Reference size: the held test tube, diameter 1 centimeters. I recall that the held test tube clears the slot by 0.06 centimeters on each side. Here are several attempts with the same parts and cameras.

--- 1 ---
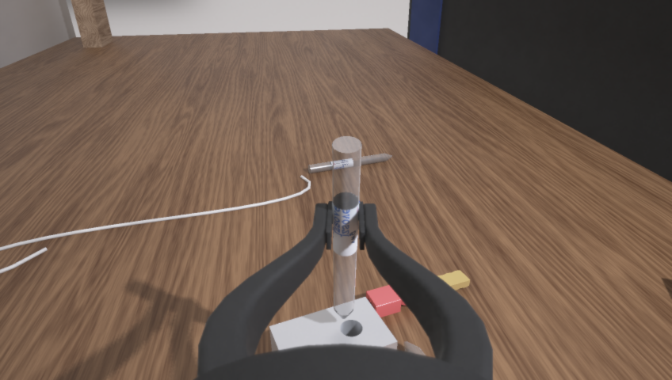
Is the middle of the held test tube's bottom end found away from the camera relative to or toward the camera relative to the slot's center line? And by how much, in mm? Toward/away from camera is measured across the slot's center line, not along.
1.6 mm away
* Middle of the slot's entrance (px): (351, 328)

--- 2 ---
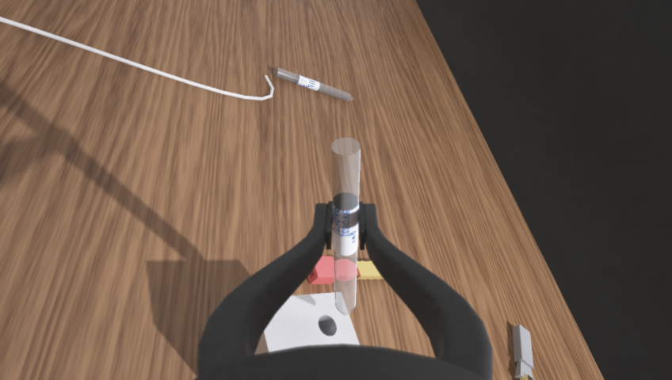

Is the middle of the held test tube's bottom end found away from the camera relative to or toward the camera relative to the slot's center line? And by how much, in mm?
2.7 mm away
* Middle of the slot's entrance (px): (327, 325)

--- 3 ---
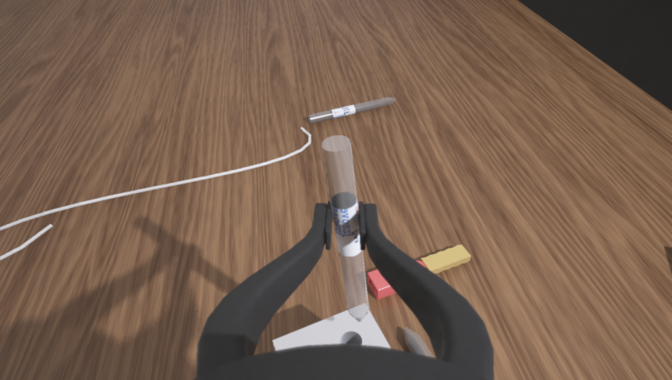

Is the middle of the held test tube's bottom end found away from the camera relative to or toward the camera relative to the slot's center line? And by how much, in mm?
1.6 mm away
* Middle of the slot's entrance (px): (351, 341)

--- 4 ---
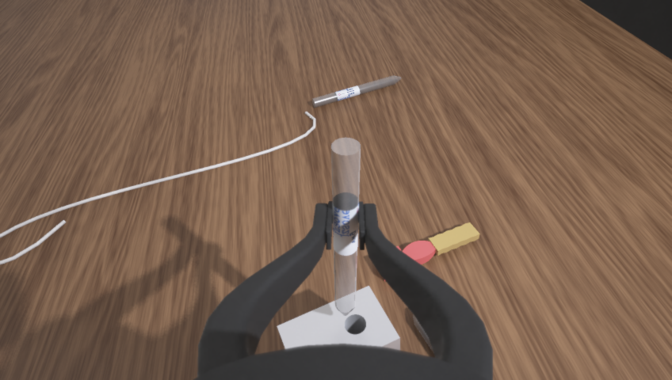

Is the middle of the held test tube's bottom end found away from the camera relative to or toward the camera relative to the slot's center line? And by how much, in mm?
0.8 mm away
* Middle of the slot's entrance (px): (355, 324)

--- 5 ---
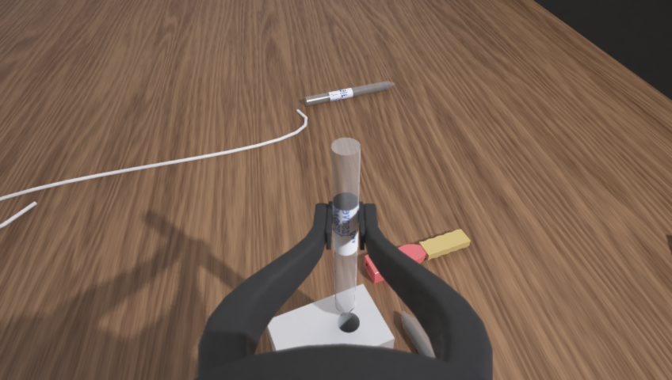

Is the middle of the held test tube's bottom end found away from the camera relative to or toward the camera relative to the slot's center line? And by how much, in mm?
4.0 mm away
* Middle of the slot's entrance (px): (348, 322)
